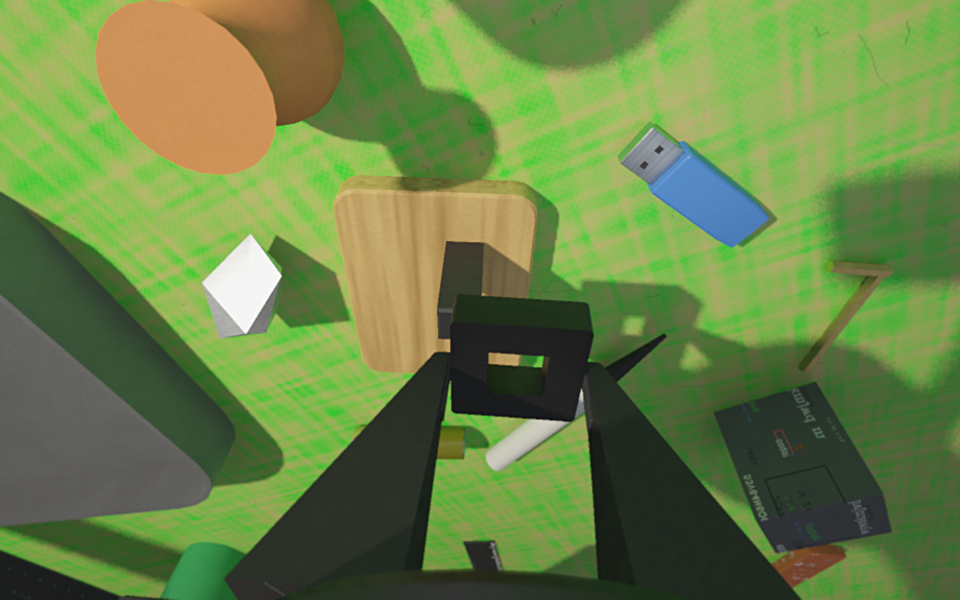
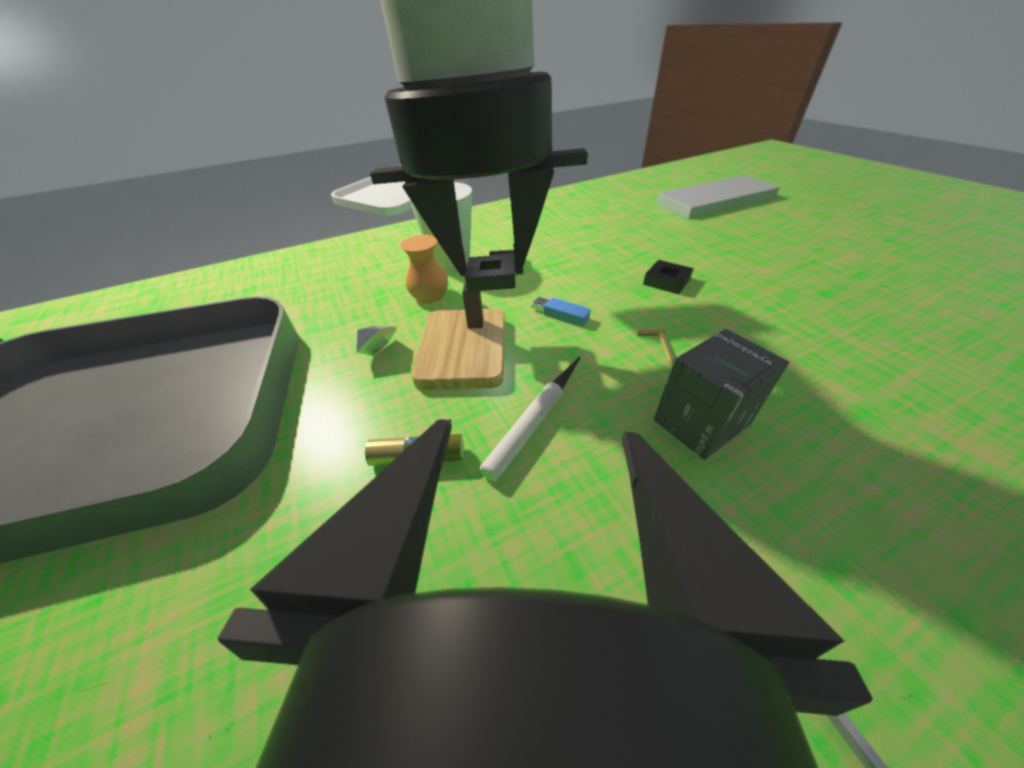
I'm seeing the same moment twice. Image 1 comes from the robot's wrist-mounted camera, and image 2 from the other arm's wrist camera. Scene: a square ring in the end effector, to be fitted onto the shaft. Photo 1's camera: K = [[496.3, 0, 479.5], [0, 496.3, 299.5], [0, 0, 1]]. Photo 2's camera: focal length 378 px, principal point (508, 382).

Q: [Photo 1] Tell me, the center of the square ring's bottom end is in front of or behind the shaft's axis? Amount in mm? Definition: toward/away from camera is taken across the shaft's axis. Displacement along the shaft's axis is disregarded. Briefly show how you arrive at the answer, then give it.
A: Photo 1: leading end at (517, 346), shaft at (459, 326)
Photo 2: leading end at (492, 279), shaft at (471, 287)
Let g be the gap along the axis, d the offset away from photo 1's camera, and s the offset to the right in photo 1
s ≈ 14.9 mm
In photo 1 it looks 3.6 mm out along the axis: 0.71 g + 0.71 d - 0.06 s = 3.6
In photo 2 it looks 3.4 mm out along the axis: 0.87 g - 0.49 d - 0.06 s = 3.4
Solving: g = 5.4 mm, d = 0.9 mm
Answer: behind, 0.9 mm
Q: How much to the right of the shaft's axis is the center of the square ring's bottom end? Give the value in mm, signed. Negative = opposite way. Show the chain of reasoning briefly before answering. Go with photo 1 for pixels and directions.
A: Leading end at (517, 346), shaft at (459, 326)
Gap along the axis ≈ 5.5 mm
Pushed straight on, it lands at (516, 330)
Its miss has a component of 57.6 px to the right
Scale that way ≈ 3.86 px/mm
Offset = 57.6 / 3.86 = 14.9 mm
Answer: 14.9
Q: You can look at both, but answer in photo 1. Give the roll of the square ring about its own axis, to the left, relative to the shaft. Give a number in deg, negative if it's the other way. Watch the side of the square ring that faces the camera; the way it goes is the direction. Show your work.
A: Across its leading end, its midline runs from (454, 342) to (579, 350)
Matched to the shaft, that would run from (454, 342) to (579, 350)
So it's rolled about 0°
Answer: 0
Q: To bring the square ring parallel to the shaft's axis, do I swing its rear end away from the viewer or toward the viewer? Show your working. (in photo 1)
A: If it were straight, the square ring would be seen about 47° from end-on
It's seen about 44° from end-on
Its rear end leans 47 - 44 = 3° toward the viewer, so its leading end points away from the viewer
Answer: away
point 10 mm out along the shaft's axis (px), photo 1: (456, 355)
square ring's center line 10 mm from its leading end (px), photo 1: (516, 375)
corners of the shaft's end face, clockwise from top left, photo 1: (439, 312), (478, 313), (477, 340), (440, 339)
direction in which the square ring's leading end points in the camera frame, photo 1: [0.07, -0.62, 0.78]
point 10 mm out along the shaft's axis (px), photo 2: (469, 273)
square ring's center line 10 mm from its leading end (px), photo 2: (490, 264)
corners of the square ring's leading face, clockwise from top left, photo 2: (471, 270), (515, 267), (515, 288), (466, 292)
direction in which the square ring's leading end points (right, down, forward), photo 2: [0.09, 0.75, 0.66]
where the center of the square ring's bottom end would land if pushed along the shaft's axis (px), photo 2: (492, 286)
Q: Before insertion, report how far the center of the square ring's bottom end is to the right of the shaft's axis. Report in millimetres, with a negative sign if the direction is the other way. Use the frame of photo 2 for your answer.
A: 14.8
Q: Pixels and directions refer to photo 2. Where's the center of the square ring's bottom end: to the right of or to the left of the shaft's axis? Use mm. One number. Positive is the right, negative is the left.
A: 14.8
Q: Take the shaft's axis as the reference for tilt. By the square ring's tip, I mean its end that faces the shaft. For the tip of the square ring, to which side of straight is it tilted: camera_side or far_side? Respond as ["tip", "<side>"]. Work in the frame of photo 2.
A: ["tip", "camera_side"]
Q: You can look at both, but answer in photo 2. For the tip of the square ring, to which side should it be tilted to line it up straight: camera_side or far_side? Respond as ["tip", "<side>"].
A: ["tip", "far_side"]
